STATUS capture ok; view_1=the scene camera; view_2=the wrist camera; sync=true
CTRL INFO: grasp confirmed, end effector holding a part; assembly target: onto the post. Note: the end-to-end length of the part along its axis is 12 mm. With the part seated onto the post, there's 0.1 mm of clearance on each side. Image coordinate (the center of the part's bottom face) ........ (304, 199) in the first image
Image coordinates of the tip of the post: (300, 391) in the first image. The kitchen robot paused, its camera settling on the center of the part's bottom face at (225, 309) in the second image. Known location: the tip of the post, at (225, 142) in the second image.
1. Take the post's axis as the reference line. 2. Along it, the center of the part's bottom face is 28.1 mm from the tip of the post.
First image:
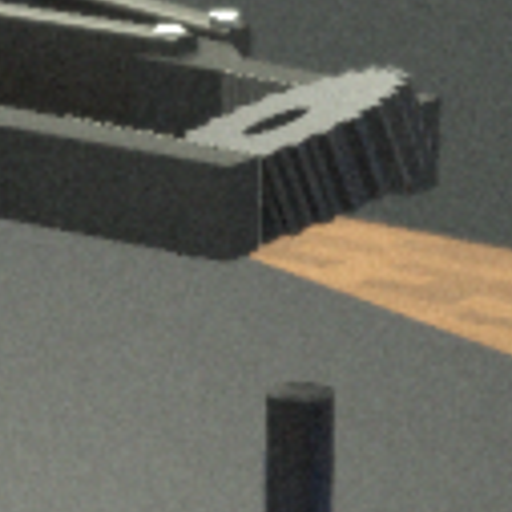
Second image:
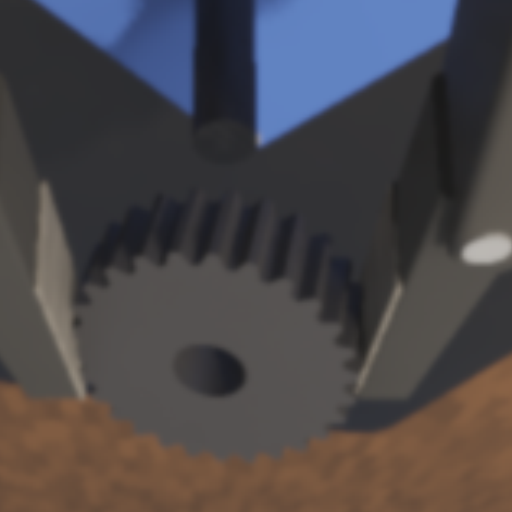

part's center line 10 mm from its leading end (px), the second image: (212, 360)
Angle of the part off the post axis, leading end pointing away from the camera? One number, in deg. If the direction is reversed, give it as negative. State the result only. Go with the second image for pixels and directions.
+17.8
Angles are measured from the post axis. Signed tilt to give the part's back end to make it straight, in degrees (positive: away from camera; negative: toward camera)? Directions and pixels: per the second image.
+17.8°
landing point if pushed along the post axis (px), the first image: (300, 391)
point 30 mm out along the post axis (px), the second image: (225, 321)
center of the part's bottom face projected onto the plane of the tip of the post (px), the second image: (225, 142)
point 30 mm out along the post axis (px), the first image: (304, 186)
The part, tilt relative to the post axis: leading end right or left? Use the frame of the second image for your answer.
right
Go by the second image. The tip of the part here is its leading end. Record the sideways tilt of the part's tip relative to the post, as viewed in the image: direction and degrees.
Right, 10.6°
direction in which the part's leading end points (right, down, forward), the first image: [0.33, 0.94, 0.08]
